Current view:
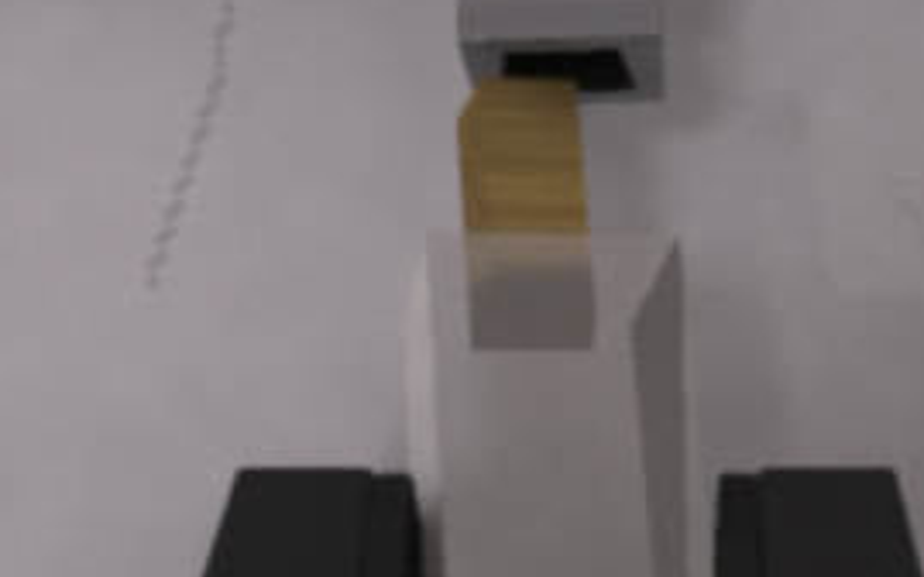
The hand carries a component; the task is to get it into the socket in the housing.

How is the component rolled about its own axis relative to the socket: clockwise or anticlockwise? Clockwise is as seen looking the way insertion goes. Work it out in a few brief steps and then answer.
Across its leading end, its midline runs from (462, 95) to (579, 99)
Matched to the socket, that would run from (462, 103) to (579, 92)
So it's rolled about 14° clockwise
Answer: Clockwise
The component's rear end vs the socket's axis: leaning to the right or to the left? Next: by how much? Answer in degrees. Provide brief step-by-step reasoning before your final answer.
Leading end at (521, 97)
20 mm back along its center line: (547, 444)
If it were straight, that would be at (524, 453)
The difference has a component of 23.3 px to the right
At about 19.33 px/mm, that's 23.3 / 19.33 = 1.2 mm
Its rear end leans asin(1.2 / 20) = 3° that way, so its leading end points to the left
Answer: 3° right
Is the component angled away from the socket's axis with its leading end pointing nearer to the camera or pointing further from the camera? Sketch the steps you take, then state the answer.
Leading end at (521, 97)
20 mm back along its center line: (547, 444)
If it were straight, that would be at (524, 453)
The difference has a component of 7.0 px nearer to the camera
At about 4.63 px/mm, that's 7.0 / 4.63 = 1.5 mm
Its rear end leans asin(1.5 / 20) = 4° that way, so its leading end points further from the camera
Answer: Further
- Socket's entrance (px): (565, 72)
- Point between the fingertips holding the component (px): (569, 533)
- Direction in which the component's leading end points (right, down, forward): [-0.09, -0.95, 0.29]
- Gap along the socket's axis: 1.4 mm
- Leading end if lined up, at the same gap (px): (565, 96)
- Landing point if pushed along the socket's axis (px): (520, 73)
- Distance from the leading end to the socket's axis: 2.4 mm
